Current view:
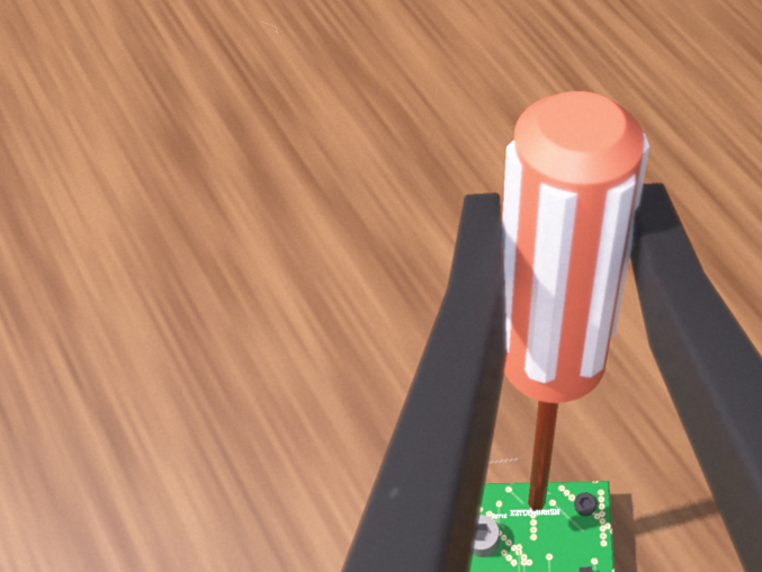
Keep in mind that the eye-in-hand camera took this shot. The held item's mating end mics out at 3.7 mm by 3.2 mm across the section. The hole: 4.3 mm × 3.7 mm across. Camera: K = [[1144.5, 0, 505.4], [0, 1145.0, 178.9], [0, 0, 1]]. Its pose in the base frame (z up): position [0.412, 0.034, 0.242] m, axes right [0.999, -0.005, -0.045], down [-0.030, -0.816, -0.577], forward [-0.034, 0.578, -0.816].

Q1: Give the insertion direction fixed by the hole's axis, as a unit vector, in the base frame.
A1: [0.00, 0.00, -1.00]
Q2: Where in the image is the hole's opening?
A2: x=481, y=532
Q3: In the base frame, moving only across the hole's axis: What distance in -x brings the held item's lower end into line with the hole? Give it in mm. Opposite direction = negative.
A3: +12
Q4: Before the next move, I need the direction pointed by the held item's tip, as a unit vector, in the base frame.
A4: [-0.08, -0.15, -0.99]
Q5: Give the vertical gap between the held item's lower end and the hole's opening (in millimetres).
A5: 8 mm
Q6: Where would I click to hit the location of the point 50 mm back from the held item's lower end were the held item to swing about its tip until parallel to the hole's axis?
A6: x=529, y=402
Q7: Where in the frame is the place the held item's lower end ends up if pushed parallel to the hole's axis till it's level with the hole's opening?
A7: x=537, y=517
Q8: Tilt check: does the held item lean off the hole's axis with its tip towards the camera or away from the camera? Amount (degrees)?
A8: Towards, 8°
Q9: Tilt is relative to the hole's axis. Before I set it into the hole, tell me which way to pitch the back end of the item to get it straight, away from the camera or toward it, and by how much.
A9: Toward the camera by 8°
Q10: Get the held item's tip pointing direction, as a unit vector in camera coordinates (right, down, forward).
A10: [-0.04, 0.69, 0.72]
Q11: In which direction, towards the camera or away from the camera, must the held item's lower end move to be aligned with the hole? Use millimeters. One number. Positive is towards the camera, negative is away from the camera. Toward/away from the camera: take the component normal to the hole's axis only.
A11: +2
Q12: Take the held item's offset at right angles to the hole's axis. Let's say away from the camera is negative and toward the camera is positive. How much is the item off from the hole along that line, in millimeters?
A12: -2 mm
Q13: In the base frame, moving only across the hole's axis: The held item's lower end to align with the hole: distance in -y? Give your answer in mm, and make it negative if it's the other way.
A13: +3
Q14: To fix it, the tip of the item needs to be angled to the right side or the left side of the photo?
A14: It needs to be angled to the right side.
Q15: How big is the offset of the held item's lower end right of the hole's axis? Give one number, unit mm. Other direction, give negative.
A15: +12
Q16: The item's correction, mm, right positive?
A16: -12 mm
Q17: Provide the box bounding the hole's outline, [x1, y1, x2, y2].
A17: [471, 523, 490, 541]
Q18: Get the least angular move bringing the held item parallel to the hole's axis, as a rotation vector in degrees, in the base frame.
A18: [8, -5, 0]
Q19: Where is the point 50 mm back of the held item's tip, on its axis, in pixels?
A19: x=552, y=364
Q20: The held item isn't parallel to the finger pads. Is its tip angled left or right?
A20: Left
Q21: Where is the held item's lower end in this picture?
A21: x=536, y=504
